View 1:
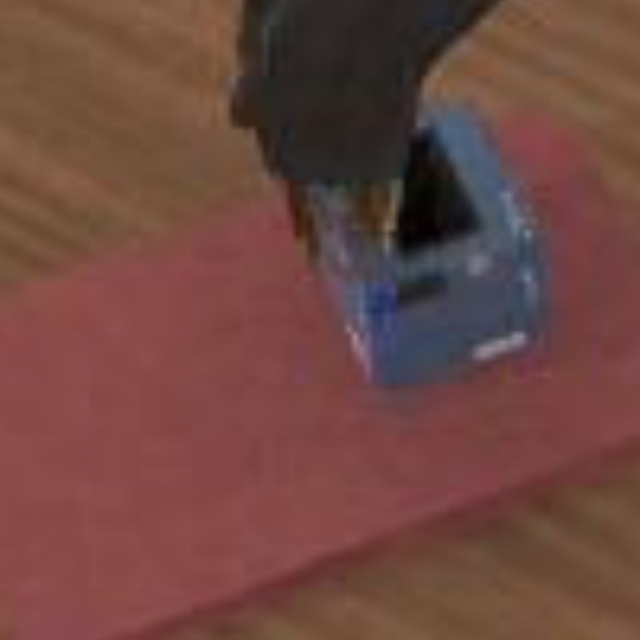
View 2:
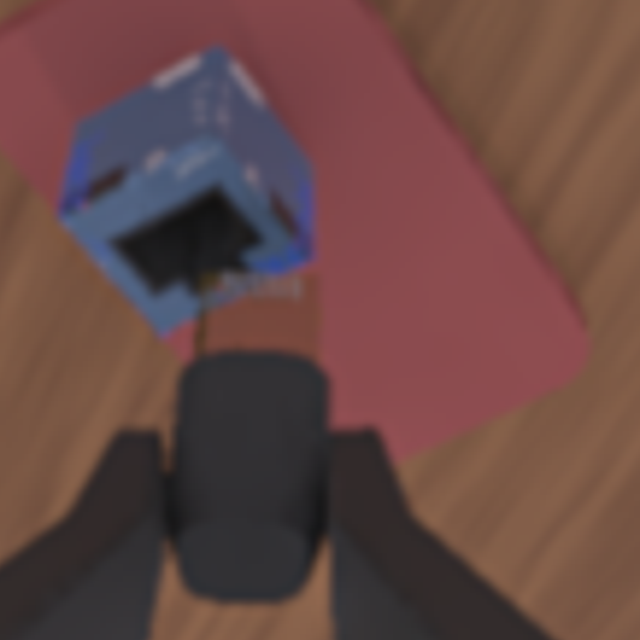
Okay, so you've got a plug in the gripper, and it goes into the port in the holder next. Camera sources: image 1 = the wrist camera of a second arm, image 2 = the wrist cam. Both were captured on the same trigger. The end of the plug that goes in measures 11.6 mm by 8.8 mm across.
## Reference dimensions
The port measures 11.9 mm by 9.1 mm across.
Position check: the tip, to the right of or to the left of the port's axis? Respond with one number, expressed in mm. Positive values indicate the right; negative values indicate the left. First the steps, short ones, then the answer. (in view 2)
Tip at (262, 297), port at (185, 241)
Gap along the axis ≈ 4.2 mm
Pushed straight in, it lands at (263, 272)
Its miss has a component of 79.2 px to the right
Scale that way ≈ 10.03 px/mm
Offset = 79.2 / 10.03 = 7.9 mm
So: 7.9
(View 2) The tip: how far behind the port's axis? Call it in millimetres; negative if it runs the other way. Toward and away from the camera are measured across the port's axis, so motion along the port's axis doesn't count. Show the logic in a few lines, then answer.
View 2: tip at (262, 297), port at (185, 241)
View 1: tip at (359, 228), port at (417, 192)
Let g be the gap along the axis, d the offset away from view 2's camera, and s the offset to the right in view 2
s ≈ 7.9 mm
In view 2 it looks 5.0 mm out along the axis: 0.59 g + 0.81 d - 0.03 s = 5.0
In view 1 it looks -5.8 mm across the axis (right is positive): -0.94 d - 0.33 s = -5.8
Solving: g = 4.2 mm, d = 3.4 mm
So: 3.4
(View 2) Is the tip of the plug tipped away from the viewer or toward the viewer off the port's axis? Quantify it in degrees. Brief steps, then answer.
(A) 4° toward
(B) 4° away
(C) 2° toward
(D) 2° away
Tip at (262, 297)
30 mm back along its center line: (246, 516)
If it were straight, that would be at (255, 508)
The difference has a component of 8.8 px away from the viewer
At about 8.2 px/mm, that's 8.8 / 8.2 = 1.1 mm
Its back end leans asin(1.1 / 30) = 2° that way, so its tip points toward the viewer
So: C
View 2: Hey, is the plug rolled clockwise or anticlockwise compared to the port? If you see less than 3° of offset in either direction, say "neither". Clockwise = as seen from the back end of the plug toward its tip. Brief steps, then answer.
Across its tip, its midline runs from (203, 297) to (321, 298)
Matched to the port, that would run from (213, 320) to (312, 274)
So it's rolled about 31° clockwise
So: clockwise
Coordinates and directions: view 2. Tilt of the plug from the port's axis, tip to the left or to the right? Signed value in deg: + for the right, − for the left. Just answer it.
1
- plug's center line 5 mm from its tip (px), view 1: (353, 196)
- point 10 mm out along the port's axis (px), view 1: (410, 130)
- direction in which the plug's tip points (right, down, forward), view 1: [0.07, 0.54, 0.84]
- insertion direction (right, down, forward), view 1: [0.05, 0.52, 0.86]
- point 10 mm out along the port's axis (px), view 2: (180, 302)
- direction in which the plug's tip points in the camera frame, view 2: [0.08, -0.54, 0.84]
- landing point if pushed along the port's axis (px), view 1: (363, 253)
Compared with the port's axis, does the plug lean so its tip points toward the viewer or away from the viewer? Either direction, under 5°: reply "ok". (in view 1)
ok
